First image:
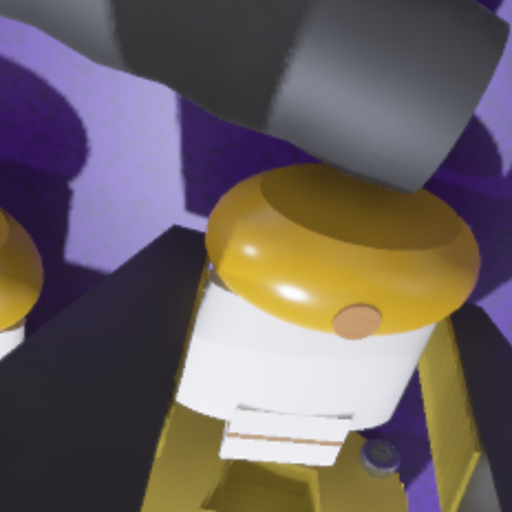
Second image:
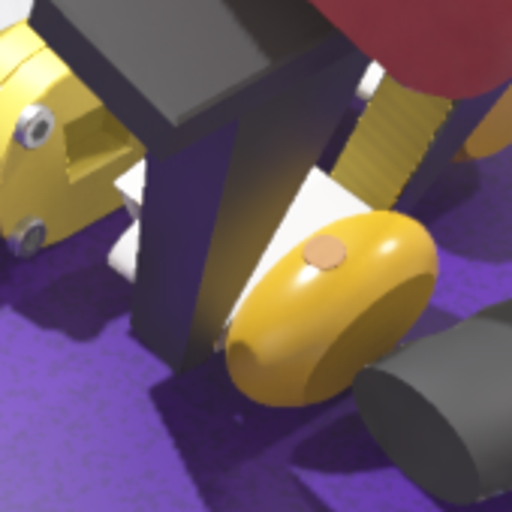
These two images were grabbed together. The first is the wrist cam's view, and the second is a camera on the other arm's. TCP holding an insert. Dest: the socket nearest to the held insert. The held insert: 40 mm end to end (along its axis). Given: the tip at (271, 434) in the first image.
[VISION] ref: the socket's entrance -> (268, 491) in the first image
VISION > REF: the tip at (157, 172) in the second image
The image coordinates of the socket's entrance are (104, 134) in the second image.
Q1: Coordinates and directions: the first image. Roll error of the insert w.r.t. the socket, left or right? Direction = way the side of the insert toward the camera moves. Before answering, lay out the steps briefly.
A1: Across its tip, its midline runs from (219, 430) to (321, 439)
Matched to the socket, that would run from (220, 419) to (322, 449)
So it's rolled about 16° right
=> Right
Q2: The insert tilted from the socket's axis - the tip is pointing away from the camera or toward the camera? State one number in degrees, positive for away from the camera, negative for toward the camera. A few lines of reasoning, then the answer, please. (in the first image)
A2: If it were straight, the insert would be seen about 39° from end-on
It's seen about 44° from end-on
Its tail end leans 44 - 39 = 5° away from the camera, so its tip points toward the camera
=> -5
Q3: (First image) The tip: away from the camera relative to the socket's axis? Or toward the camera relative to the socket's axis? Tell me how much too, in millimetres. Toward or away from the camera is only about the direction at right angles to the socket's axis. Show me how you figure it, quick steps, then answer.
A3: The first image: tip at (271, 434), socket at (268, 491)
The second image: tip at (157, 172), socket at (104, 134)
Let g be the gap along the axis, d the offset away from the first image's camera, and s the offset to the right in the first image
s ≈ -2.1 mm
In the first image it looks 7.0 mm out along the axis: 0.6 g + 0.8 d + 0.01 s = 7.0
In the second image it looks 9.0 mm out along the axis: 0.84 g + 0.33 d - 0.43 s = 9.0
Solving: g = 8.8 mm, d = 2.2 mm
=> 2.2 mm away
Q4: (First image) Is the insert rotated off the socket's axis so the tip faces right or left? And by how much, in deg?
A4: 2° left
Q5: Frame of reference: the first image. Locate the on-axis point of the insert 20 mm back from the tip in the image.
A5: (313, 329)
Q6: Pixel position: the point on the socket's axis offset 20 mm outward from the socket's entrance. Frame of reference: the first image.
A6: (301, 398)
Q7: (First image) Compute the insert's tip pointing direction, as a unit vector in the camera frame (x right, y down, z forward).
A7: [-0.28, 0.78, 0.56]
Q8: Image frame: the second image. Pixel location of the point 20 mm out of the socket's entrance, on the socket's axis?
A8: (210, 202)
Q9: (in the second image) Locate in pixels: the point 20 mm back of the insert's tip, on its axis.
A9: (260, 252)
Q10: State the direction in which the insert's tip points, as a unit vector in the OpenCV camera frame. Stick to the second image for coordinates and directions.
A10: [-0.64, -0.58, 0.51]
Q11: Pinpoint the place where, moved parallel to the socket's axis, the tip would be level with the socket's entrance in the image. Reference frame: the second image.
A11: (112, 144)
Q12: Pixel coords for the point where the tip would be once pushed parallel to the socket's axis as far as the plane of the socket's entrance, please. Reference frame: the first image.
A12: (258, 473)
